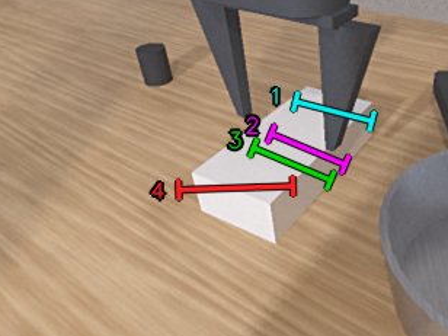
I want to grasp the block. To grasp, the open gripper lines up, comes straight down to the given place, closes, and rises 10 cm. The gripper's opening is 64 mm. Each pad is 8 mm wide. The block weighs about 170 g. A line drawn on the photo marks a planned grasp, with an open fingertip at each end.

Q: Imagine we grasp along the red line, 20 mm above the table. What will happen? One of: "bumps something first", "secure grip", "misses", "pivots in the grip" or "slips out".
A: bumps something first
